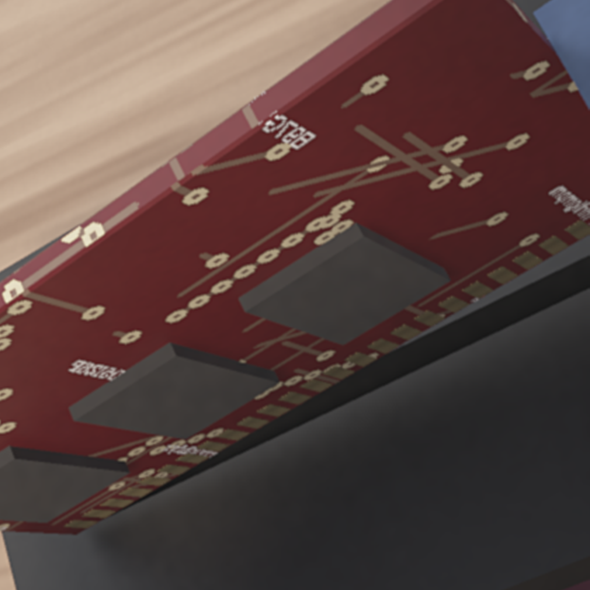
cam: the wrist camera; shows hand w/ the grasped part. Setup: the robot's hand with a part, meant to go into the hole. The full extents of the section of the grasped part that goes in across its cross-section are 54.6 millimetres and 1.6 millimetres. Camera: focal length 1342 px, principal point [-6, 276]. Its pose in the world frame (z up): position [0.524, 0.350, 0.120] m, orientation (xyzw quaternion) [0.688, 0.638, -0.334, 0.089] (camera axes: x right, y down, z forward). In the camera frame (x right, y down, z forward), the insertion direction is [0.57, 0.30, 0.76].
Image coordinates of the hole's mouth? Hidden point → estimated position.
[356, 383]
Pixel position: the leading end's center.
[337, 371]
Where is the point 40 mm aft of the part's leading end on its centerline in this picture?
[38, 282]
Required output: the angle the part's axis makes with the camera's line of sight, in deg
24.4 deg
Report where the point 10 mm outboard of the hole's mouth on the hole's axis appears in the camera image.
[306, 350]
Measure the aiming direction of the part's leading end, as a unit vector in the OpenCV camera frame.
[0.61, 0.18, 0.77]
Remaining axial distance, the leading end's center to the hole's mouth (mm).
3.5 mm
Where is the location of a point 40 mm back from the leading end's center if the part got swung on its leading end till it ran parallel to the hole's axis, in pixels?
[62, 190]
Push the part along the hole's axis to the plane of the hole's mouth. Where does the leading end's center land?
[354, 382]
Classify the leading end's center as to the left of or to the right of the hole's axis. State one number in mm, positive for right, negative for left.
-0.1
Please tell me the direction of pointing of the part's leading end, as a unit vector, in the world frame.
[-0.12, 0.04, -0.99]
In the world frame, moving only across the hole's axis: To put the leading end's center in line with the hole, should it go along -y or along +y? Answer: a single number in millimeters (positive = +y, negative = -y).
+0.1
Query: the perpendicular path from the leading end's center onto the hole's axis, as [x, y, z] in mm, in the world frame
[0.1, 0.1, 0.0]
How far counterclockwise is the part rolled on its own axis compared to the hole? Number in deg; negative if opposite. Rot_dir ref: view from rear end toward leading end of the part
+2.9
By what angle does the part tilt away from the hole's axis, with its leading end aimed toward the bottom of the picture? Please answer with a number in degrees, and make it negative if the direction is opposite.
-7.0
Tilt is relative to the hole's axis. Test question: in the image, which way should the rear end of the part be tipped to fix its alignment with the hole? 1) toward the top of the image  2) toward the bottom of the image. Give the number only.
1
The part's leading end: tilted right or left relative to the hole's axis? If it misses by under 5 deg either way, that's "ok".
ok
